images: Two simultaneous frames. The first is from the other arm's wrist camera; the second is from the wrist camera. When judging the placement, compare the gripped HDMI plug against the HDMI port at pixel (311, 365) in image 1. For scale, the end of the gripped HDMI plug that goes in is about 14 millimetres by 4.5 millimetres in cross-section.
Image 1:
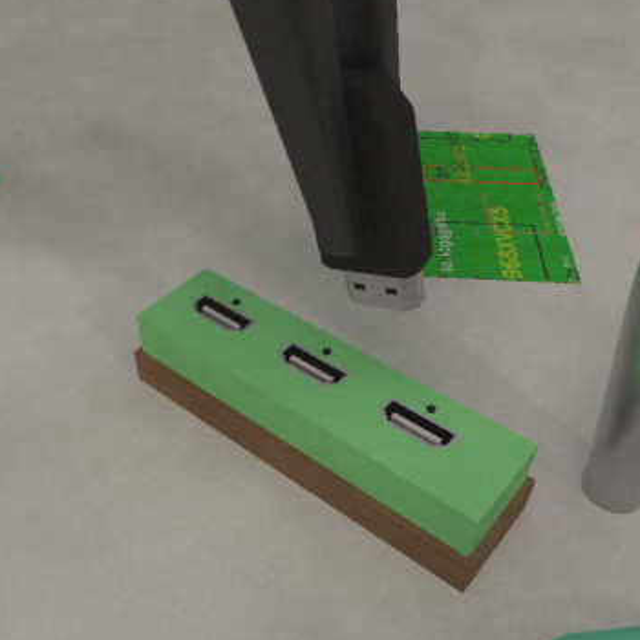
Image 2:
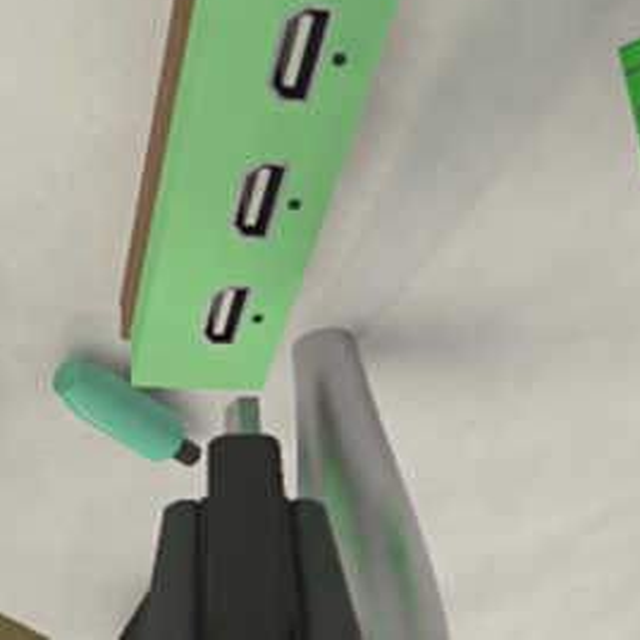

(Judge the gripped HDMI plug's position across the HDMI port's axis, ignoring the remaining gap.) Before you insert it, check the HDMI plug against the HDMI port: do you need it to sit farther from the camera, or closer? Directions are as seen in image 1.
Farther

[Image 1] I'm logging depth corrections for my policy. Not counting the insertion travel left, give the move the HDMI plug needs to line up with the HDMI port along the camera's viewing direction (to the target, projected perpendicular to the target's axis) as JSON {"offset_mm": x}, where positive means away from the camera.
{"offset_mm": 11.0}

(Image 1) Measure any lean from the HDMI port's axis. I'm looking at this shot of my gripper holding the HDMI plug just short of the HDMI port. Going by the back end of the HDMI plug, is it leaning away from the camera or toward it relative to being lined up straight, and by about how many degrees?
Away from the camera, 2°

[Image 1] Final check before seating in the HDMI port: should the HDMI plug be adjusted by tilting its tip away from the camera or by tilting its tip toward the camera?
It should be adjusted by tilting its tip 2° away from the camera.

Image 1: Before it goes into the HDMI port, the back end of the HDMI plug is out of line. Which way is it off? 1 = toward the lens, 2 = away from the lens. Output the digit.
2

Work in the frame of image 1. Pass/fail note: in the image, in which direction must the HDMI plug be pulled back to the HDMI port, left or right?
Left

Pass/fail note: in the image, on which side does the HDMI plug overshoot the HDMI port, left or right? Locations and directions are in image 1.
Right

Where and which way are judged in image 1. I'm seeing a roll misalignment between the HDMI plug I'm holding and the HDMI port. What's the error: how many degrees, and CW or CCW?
9° CCW

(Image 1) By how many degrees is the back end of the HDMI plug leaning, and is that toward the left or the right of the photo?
14°, toward the left.

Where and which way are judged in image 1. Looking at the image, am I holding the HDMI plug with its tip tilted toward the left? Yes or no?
No
